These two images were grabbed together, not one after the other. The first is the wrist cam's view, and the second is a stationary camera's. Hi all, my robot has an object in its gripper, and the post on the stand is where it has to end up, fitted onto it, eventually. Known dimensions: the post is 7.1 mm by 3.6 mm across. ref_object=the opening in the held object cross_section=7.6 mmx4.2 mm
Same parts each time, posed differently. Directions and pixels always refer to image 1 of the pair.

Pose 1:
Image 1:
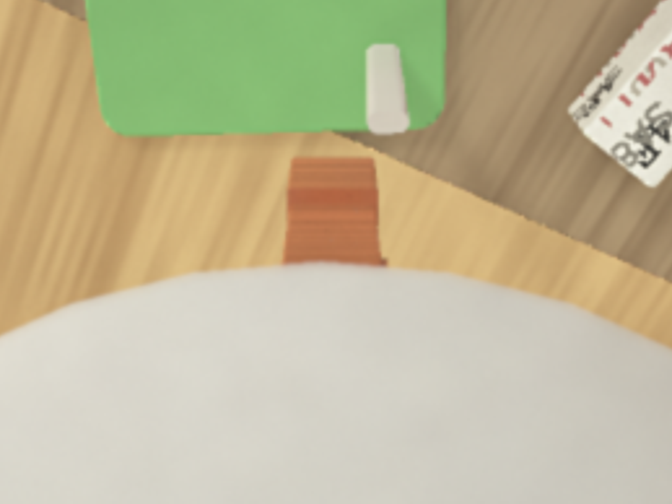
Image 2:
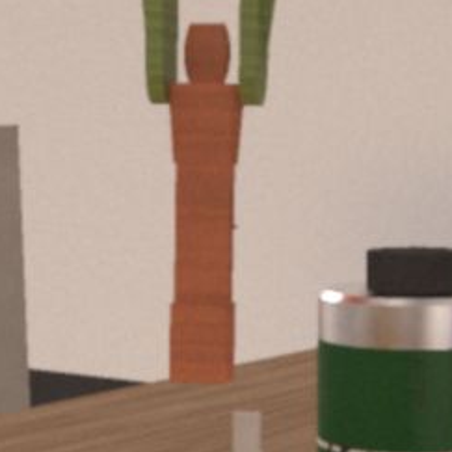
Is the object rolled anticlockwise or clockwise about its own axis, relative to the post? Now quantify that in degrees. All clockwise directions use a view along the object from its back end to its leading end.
clockwise, 2 degrees
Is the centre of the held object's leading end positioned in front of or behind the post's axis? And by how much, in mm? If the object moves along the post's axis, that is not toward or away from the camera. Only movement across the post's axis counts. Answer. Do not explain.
behind, 8 mm
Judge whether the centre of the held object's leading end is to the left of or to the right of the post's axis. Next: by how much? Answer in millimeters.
left, 9 mm
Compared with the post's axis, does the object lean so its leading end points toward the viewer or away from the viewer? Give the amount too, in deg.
away, 2 degrees
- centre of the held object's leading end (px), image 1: (332, 187)
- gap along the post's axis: 9 mm

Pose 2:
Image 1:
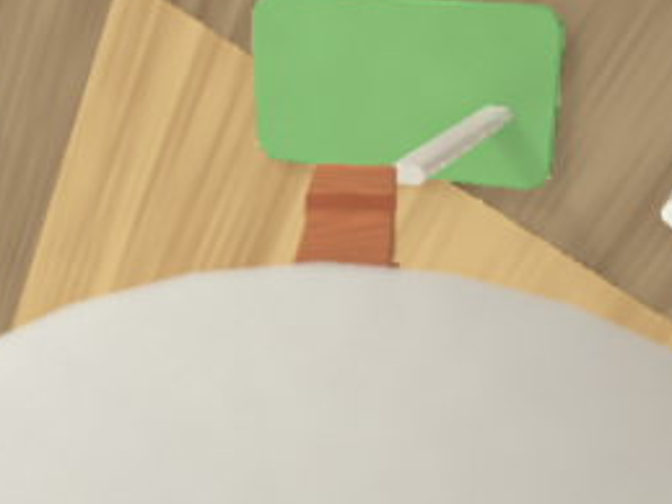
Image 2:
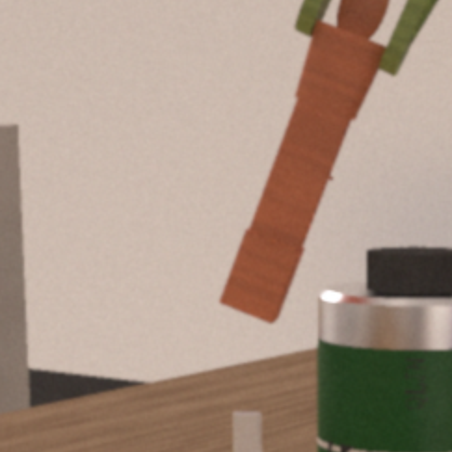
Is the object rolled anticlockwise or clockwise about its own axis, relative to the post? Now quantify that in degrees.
0 degrees
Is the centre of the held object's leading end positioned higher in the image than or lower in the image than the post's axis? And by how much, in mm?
higher, 2 mm
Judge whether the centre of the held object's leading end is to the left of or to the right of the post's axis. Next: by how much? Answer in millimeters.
0 mm
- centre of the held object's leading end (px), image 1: (355, 194)
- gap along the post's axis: 24 mm

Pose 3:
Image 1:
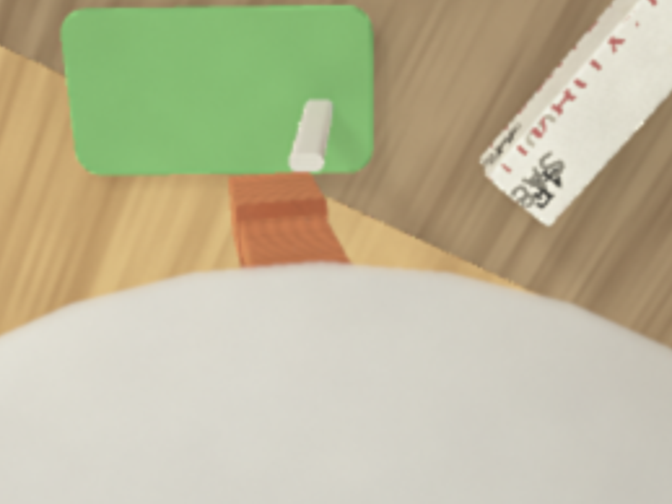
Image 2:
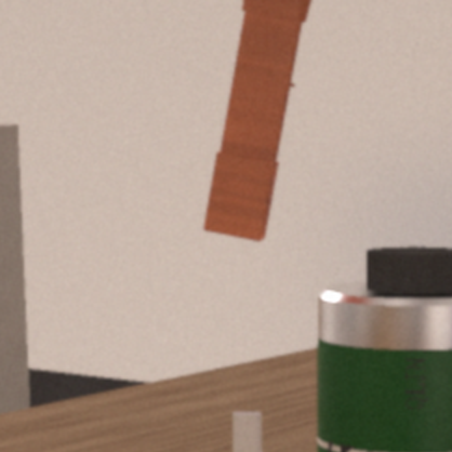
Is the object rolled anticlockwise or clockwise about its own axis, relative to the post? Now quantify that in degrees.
anticlockwise, 1 degree
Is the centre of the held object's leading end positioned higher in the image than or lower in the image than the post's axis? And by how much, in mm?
higher, 3 mm
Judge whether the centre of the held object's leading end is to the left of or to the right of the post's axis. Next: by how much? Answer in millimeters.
left, 3 mm
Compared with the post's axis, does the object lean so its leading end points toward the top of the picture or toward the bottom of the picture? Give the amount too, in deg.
down, 1 degree
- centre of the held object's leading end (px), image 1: (271, 204)
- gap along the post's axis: 42 mm

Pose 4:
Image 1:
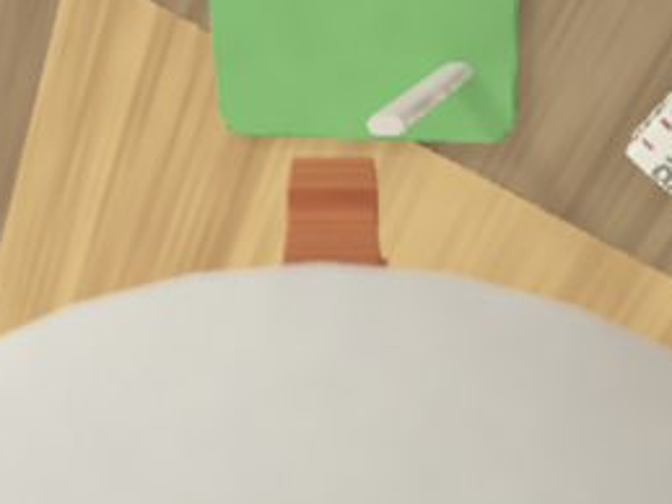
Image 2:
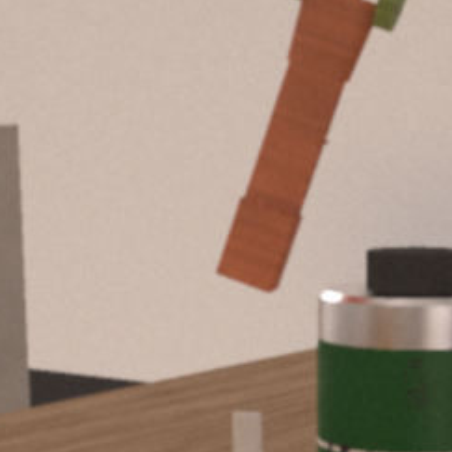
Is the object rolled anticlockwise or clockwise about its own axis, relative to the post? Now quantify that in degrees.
clockwise, 3 degrees
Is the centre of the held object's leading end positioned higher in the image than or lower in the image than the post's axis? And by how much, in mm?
lower, 3 mm
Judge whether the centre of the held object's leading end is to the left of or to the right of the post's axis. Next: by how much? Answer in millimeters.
right, 1 mm
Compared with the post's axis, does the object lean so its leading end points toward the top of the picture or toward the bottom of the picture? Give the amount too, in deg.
0 degrees
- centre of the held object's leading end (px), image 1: (332, 187)
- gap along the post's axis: 32 mm
